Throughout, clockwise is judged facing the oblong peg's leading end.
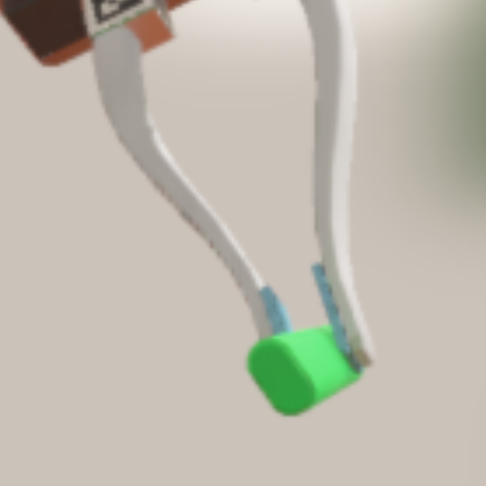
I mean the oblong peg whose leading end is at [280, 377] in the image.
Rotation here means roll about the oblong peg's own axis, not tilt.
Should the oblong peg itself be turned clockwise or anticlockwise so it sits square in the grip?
clockwise
